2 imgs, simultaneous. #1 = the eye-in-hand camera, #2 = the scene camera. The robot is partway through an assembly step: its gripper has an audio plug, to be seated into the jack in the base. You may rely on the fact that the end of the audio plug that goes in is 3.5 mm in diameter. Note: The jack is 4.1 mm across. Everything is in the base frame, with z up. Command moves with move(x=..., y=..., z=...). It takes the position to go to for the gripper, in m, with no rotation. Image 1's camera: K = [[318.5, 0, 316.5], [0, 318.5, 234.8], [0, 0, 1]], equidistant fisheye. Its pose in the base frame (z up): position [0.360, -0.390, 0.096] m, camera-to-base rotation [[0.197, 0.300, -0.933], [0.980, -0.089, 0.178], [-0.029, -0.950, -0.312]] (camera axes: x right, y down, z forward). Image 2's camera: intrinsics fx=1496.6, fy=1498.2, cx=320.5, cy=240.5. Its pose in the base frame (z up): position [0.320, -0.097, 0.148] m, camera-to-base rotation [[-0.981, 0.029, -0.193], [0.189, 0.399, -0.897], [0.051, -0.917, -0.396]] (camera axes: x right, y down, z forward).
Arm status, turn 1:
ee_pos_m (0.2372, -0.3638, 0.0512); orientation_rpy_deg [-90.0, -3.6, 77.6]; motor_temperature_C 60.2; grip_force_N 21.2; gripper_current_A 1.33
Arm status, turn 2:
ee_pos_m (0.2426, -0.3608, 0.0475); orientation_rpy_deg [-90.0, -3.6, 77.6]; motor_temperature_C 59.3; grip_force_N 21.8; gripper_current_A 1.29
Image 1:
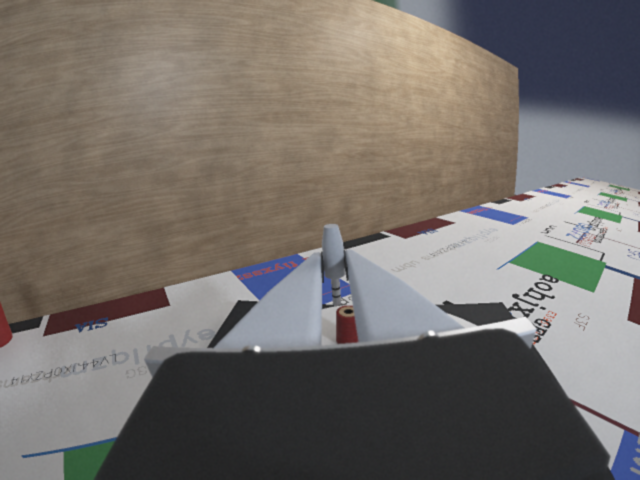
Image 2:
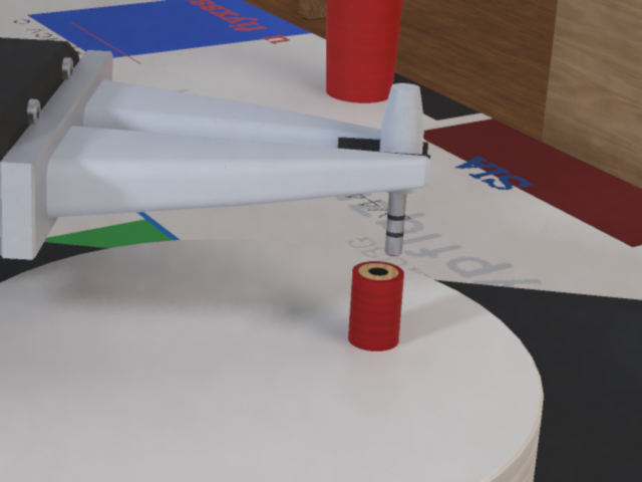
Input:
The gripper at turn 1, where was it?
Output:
(0.2372, -0.3638, 0.0512)
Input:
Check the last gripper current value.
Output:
1.29 A
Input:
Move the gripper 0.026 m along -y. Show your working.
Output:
Now at (0.2426, -0.3608, 0.0475)
Move by (0.0000, -0.0260, 0.0000)
x: 0.2426 + 0.0000 = 0.2426
y: -0.3608 - 0.0260 = -0.3868
z: 0.0475 + 0.0000 = 0.0475
=> move(x=0.2426, y=-0.3868, z=0.0475)
